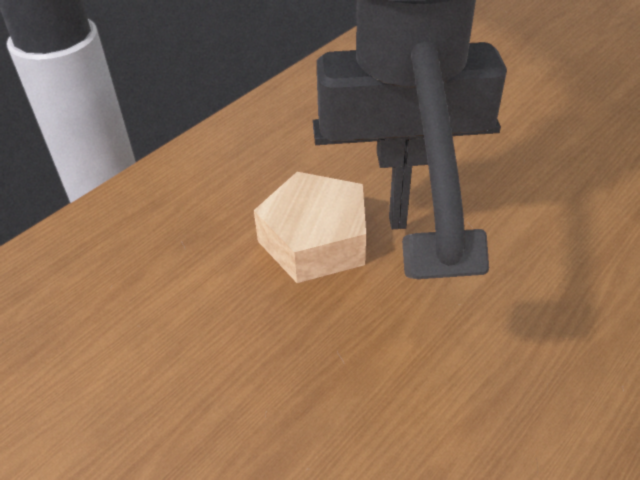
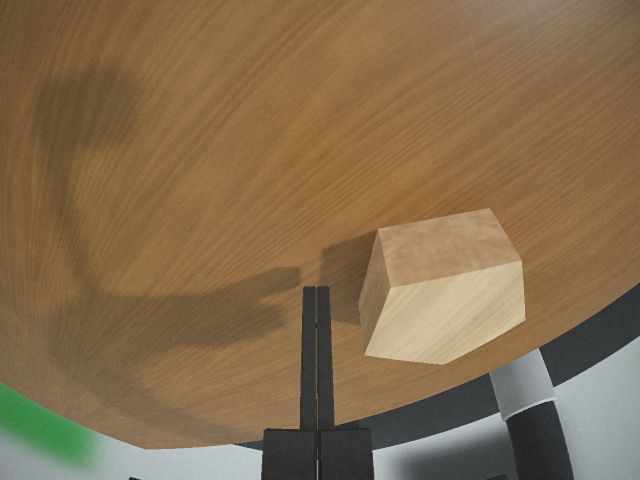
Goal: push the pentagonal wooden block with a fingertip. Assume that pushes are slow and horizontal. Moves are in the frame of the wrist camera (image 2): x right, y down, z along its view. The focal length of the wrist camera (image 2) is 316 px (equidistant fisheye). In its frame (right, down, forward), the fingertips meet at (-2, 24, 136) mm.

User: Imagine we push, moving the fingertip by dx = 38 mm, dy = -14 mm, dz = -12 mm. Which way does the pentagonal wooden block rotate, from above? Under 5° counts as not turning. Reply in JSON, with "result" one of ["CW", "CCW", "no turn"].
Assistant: {"result": "CW"}

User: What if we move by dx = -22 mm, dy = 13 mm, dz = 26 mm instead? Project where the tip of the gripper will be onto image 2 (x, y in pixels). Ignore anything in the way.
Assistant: (275, 309)

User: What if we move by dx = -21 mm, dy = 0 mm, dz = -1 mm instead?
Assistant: (267, 294)

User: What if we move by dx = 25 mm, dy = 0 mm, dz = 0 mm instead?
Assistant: (372, 293)
